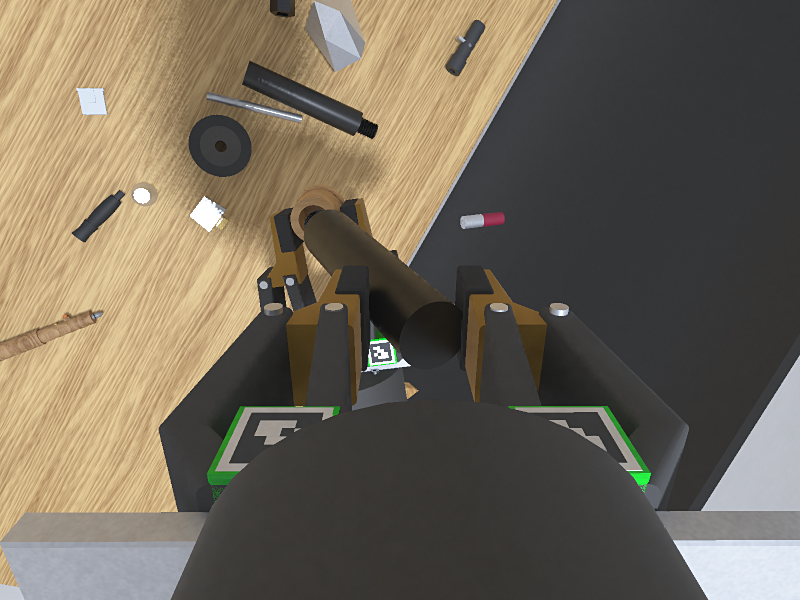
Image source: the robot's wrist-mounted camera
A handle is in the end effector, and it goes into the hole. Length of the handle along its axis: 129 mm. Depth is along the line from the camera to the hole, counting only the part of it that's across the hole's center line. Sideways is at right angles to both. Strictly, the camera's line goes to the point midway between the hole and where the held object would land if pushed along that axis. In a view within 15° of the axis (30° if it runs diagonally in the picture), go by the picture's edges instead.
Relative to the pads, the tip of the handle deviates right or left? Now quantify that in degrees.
23° left
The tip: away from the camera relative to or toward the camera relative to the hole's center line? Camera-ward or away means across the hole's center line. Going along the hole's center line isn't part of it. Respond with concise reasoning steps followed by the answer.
Tip at (318, 224), hole at (314, 220)
Gap along the axis ≈ 12.6 mm
Pushed straight in, it lands at (322, 218)
Its miss has a component of 6.1 px toward the camera
Scale that way ≈ 1.81 px/mm
Offset = 6.1 / 1.81 = 3.4 mm
=> Toward
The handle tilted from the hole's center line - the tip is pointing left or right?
Left
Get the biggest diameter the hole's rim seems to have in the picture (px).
32
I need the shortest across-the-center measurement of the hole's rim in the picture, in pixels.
30
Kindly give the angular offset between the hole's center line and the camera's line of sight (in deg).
17
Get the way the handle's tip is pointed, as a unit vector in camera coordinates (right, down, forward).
[-0.40, -0.37, 0.84]
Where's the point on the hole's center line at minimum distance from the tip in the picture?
(310, 227)
